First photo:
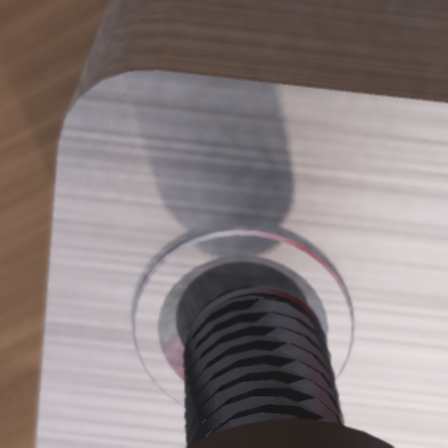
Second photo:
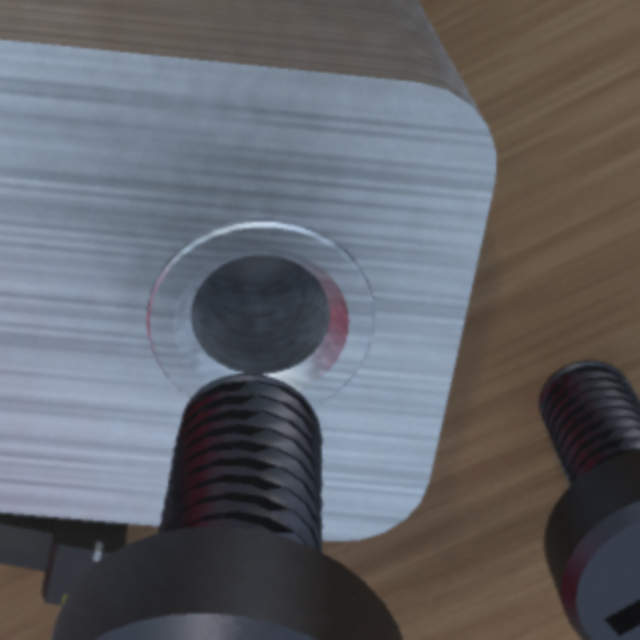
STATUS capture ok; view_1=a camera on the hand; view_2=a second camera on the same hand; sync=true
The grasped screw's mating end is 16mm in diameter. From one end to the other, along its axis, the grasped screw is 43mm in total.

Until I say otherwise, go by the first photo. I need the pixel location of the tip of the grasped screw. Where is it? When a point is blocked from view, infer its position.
[254, 343]
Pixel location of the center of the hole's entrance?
[243, 330]
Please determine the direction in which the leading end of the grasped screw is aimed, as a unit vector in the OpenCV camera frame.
[-0.07, -0.31, 0.95]
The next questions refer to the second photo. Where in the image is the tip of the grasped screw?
[250, 429]
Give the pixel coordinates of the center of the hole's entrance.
[261, 325]
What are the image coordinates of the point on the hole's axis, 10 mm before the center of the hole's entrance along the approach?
[265, 375]
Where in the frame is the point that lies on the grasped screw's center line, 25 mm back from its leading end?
[234, 601]
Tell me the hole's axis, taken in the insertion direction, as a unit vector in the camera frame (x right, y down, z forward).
[0.00, -0.37, 0.93]
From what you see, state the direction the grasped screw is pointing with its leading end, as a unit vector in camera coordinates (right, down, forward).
[0.09, -0.37, 0.93]
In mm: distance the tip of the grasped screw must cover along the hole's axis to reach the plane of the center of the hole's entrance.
12 mm
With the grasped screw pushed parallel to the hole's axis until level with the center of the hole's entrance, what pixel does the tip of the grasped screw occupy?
[246, 369]
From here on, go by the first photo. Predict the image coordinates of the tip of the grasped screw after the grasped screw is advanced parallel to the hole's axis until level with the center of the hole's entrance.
[256, 286]
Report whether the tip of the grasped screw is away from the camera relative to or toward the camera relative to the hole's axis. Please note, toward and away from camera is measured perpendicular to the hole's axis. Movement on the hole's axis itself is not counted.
Toward
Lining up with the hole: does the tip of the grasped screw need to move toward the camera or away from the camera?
Away
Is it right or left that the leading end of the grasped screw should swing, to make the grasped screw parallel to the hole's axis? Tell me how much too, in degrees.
Right, 5 degrees
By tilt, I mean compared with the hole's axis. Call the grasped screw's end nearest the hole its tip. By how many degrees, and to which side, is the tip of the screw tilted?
5° to the left
